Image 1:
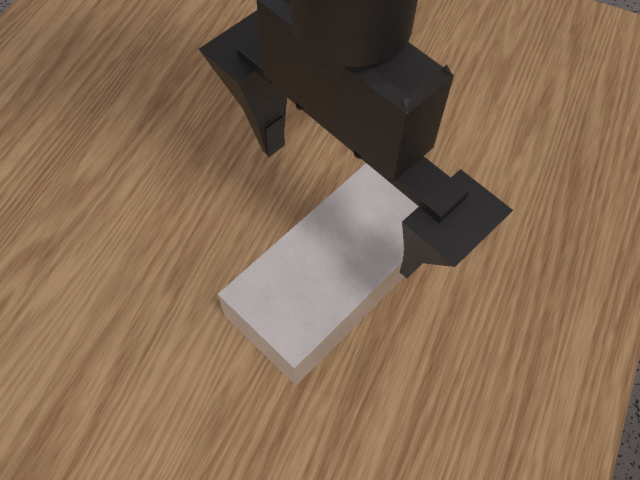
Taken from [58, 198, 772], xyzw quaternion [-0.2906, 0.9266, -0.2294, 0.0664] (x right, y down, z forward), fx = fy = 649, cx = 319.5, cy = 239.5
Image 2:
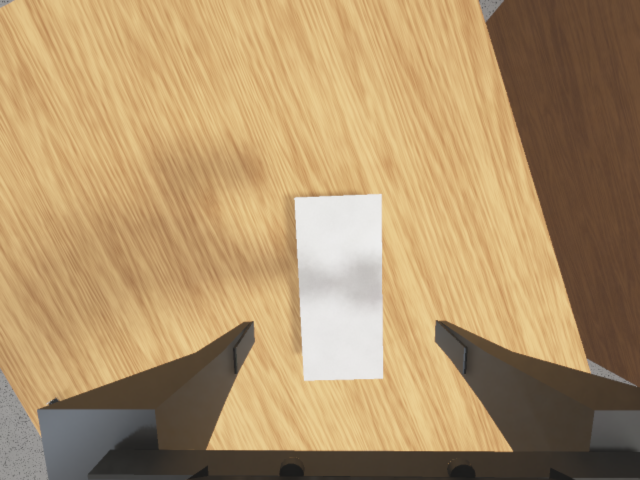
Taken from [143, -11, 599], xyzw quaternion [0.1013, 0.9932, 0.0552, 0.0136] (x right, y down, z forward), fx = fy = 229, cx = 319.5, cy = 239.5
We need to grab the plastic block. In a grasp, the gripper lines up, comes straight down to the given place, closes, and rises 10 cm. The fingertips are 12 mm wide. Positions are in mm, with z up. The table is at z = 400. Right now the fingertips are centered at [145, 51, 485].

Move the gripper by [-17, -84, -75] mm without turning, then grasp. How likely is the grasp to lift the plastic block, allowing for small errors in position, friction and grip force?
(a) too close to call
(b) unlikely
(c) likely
b

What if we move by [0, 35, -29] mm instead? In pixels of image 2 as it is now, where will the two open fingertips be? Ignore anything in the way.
[279, 357] and [421, 357]

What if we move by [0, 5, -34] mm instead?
[271, 313] and [411, 312]

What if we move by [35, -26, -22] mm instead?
[200, 284] and [353, 283]

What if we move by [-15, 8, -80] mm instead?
[300, 290] and [408, 289]

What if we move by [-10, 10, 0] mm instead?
[277, 345] and [456, 345]

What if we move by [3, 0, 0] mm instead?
[249, 332] and [429, 331]

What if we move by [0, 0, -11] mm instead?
[260, 321] and [425, 320]

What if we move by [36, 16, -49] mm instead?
[232, 327] and [358, 326]
